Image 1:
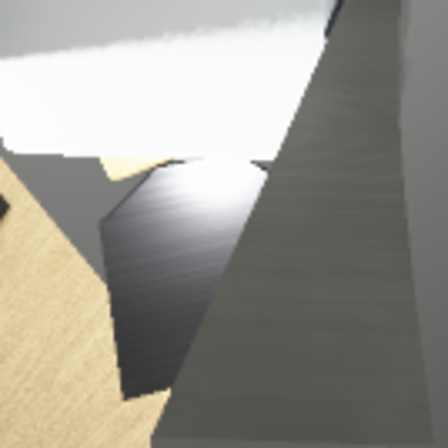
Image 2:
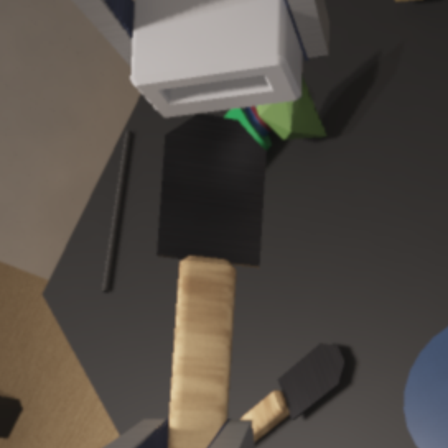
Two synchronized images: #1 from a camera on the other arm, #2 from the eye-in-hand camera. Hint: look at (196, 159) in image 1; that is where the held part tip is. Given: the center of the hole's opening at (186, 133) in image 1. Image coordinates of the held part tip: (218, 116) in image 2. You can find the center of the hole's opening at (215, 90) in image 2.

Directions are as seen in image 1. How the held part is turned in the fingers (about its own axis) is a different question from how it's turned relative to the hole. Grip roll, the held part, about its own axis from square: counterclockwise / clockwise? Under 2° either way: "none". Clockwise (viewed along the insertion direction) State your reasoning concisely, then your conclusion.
Across its tip, its midline runs from (157, 166) to (234, 152)
Square in the fingers, that would run from (157, 162) to (235, 156)
So it's rolled about 11° clockwise
Answer: Clockwise
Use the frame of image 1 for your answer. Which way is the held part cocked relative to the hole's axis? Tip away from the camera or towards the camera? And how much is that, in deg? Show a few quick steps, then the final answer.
Tip at (196, 159)
20 mm back along its center line: (205, 270)
If it were straight, that would be at (209, 271)
The difference has a component of 1.3 px away from the camera
At about 4.68 px/mm, that's 1.3 / 4.68 = 0.3 mm
Its back end leans asin(0.3 / 20) = 1° that way, so its tip points towards the camera
Answer: 1° towards
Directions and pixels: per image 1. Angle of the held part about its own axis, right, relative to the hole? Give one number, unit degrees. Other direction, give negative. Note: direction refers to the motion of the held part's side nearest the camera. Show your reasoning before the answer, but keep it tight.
Across its tip, its midline runs from (157, 166) to (234, 152)
Matched to the hole, that would run from (159, 157) to (233, 161)
So it's rolled about 23° right
Answer: 23
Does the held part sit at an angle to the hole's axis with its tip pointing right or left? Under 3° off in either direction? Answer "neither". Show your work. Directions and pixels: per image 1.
Tip at (196, 159)
20 mm back along its center line: (205, 270)
If it were straight, that would be at (209, 271)
The difference has a component of 4.4 px left
At about 7.16 px/mm, that's 4.4 / 7.16 = 0.6 mm
Its back end leans asin(0.6 / 20) = 2° that way, so its tip points right
Answer: neither
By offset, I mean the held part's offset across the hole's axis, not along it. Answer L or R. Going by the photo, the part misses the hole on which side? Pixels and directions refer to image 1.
R
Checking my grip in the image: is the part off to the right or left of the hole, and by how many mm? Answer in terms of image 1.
Right, 0.9 mm
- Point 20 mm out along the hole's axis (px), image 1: (200, 250)
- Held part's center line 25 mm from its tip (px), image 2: (213, 205)
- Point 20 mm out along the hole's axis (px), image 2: (212, 161)
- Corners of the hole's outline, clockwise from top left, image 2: (160, 91), (263, 76), (270, 89), (170, 102)
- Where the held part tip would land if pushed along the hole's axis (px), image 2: (219, 96)
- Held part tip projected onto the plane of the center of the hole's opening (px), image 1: (192, 123)
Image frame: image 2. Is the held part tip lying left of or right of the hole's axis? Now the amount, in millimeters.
1.2 mm right
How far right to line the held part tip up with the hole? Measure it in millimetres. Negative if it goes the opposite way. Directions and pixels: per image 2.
-1.2
